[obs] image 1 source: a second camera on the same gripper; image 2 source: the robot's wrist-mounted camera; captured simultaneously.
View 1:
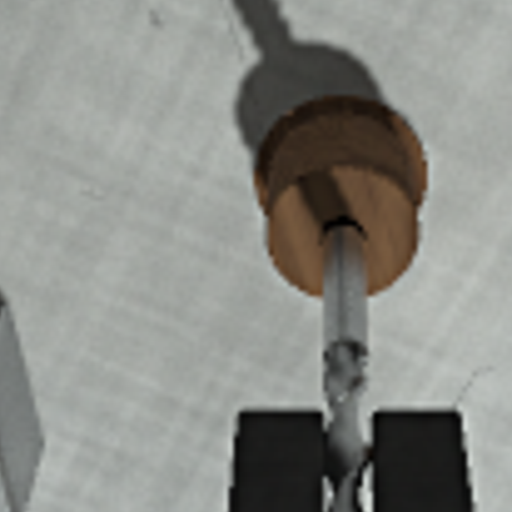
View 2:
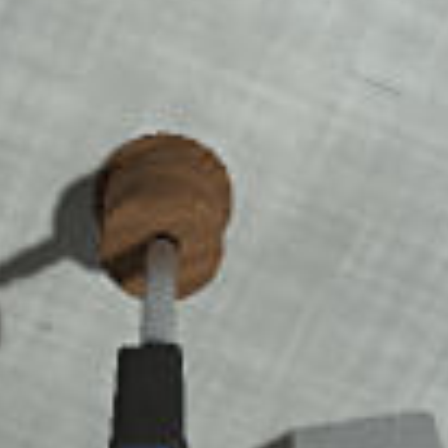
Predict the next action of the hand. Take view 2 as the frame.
It's lined up and straight, so guide it straight in.
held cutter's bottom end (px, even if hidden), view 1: [343, 241]
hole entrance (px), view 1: [342, 236]
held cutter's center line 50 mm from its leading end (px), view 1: [349, 505]
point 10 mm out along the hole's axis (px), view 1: [343, 277]
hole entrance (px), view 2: [161, 248]
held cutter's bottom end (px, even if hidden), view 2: [161, 252]
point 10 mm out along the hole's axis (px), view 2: [160, 284]
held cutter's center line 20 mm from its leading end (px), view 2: [158, 327]
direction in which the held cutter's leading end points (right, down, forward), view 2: [-0.03, -0.28, 0.96]
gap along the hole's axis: 1 mm
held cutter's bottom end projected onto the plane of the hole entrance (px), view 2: [161, 248]
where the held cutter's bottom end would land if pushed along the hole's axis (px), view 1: [343, 236]
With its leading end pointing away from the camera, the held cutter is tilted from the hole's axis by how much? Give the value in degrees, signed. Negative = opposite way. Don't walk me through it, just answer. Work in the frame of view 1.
0
